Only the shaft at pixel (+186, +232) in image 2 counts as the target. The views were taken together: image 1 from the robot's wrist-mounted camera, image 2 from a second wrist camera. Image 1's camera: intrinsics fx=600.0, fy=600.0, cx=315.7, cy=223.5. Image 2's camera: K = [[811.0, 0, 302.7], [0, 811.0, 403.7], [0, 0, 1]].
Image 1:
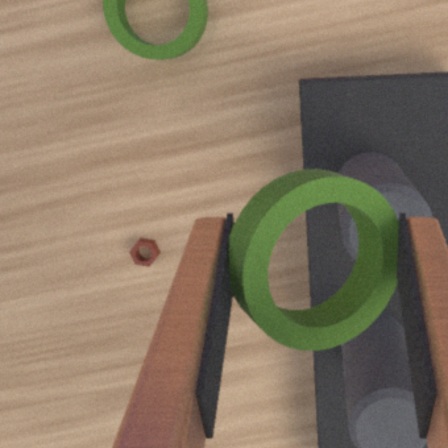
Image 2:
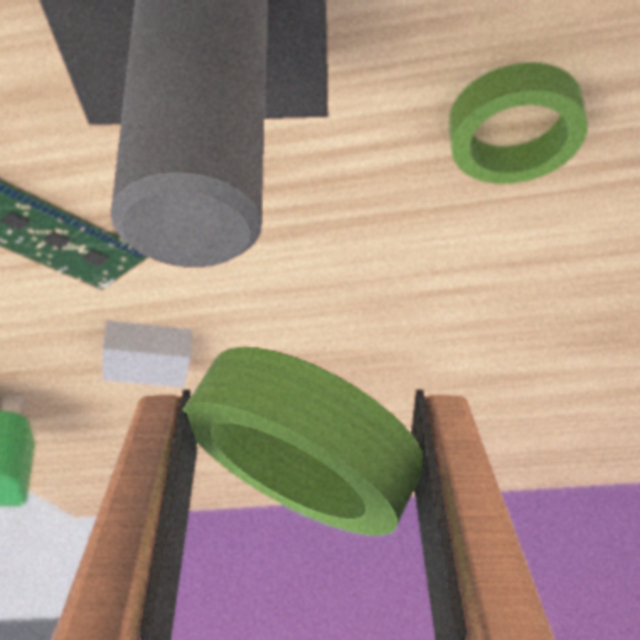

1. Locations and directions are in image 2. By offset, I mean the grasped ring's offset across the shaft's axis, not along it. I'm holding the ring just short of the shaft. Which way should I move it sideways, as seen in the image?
Left.
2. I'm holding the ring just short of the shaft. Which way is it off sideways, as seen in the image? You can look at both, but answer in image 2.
Right.
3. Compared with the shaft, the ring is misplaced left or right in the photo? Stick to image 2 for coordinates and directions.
Right
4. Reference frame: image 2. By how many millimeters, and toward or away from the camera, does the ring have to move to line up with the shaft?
2.5 mm toward the camera.
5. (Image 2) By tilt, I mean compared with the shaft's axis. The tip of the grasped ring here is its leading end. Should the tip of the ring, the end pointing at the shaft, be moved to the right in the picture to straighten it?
No
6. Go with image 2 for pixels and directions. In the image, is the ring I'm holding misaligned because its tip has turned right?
Yes
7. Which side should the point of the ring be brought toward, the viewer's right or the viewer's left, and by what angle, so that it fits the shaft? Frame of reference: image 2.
The viewer's left, 27°
